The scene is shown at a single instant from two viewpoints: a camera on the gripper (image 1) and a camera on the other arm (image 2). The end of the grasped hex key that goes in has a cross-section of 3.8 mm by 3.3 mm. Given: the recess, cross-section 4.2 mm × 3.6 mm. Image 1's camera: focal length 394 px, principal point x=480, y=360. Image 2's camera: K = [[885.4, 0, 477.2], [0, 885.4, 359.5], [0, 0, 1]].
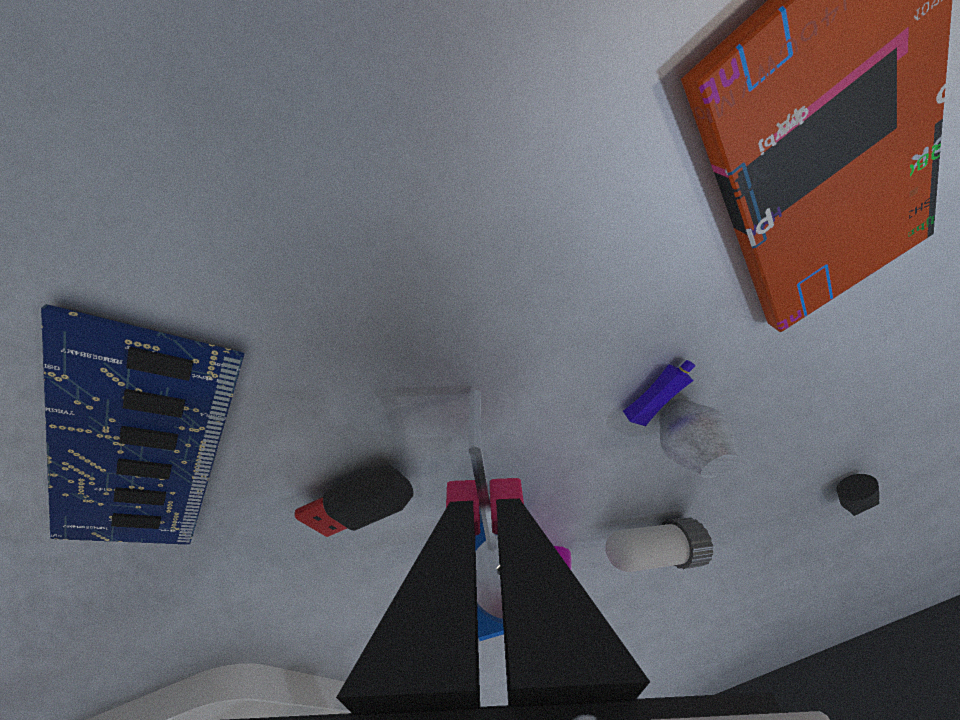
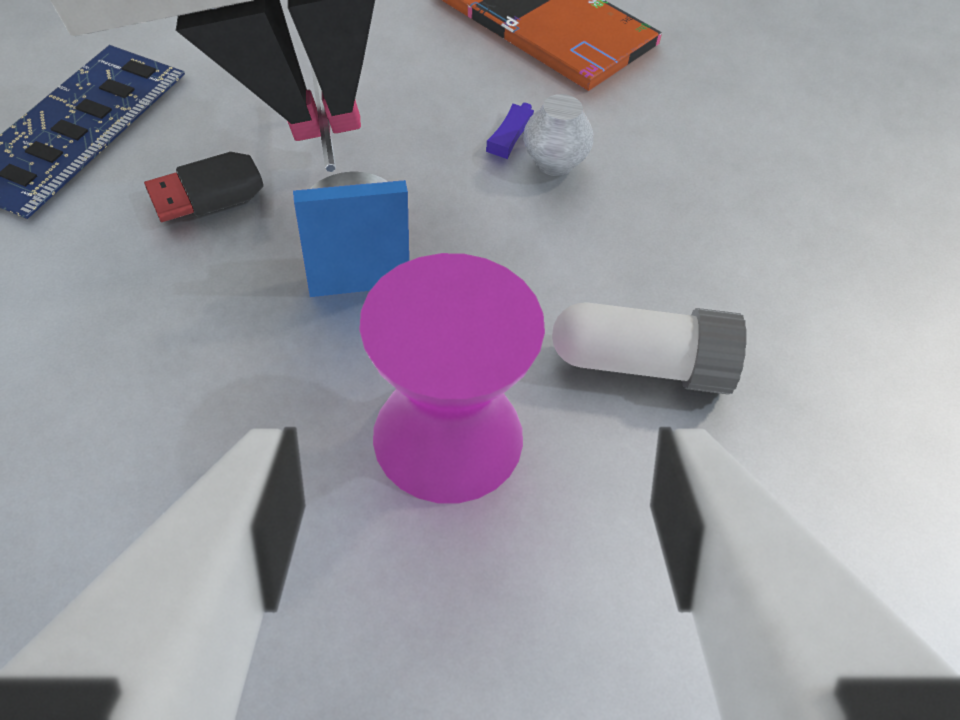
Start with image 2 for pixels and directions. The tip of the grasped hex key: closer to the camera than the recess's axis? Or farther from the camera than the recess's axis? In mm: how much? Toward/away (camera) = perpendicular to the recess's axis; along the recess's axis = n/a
0 mm

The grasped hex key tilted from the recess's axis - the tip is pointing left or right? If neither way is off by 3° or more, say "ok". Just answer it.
ok

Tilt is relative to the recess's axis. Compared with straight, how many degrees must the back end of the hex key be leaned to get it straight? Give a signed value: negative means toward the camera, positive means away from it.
-2°

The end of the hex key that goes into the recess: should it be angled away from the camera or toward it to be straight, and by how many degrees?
Away from the camera, 2°

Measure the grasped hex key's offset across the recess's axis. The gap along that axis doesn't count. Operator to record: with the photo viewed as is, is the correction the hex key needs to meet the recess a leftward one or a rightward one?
Rightward

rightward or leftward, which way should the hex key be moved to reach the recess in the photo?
rightward

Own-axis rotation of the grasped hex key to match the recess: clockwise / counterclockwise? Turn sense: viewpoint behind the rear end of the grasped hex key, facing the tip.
counterclockwise
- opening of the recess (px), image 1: x=501, y=570
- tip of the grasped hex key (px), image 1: x=492, y=546
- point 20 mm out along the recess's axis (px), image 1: x=499, y=548
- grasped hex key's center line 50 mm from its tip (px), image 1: x=478, y=464
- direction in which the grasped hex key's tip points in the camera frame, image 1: [0.10, 0.78, 0.62]
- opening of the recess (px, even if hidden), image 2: x=344, y=215
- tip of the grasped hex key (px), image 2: x=330, y=168
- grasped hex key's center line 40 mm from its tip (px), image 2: x=320, y=97
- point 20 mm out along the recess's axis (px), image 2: x=338, y=172
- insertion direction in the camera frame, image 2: [0.18, 0.80, -0.57]
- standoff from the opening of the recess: 23 mm
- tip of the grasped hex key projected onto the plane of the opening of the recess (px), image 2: x=336, y=216
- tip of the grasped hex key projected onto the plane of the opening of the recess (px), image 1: x=495, y=571
